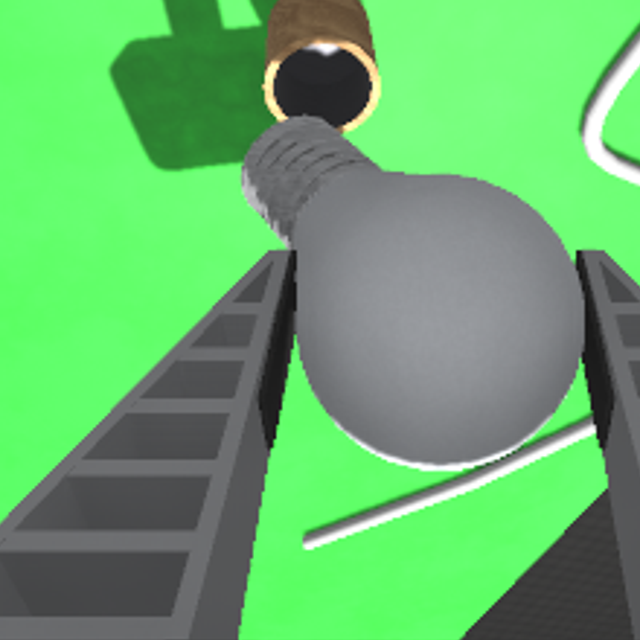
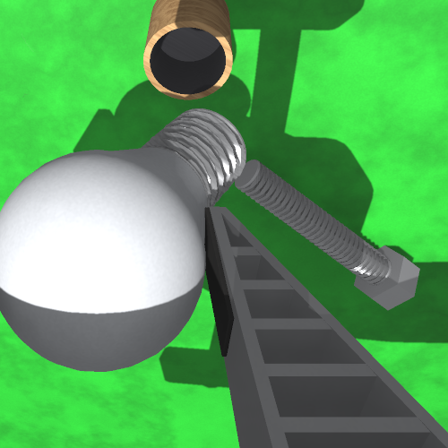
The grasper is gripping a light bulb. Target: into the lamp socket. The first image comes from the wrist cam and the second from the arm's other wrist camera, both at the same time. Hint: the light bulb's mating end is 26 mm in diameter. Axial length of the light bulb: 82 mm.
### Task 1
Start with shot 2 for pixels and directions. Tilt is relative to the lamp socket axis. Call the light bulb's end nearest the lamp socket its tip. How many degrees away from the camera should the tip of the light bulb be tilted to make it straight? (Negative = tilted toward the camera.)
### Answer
-3°
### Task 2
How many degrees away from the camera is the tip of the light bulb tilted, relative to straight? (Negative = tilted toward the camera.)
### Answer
3°
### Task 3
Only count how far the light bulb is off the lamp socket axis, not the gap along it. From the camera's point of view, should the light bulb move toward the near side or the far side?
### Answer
Toward the near side.
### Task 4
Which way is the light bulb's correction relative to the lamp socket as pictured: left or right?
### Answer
Left
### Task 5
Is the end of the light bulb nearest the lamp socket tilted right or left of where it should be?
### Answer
right
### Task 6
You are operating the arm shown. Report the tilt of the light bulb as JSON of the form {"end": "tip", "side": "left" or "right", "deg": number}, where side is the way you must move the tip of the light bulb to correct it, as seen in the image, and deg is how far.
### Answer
{"end": "tip", "side": "left", "deg": 28}
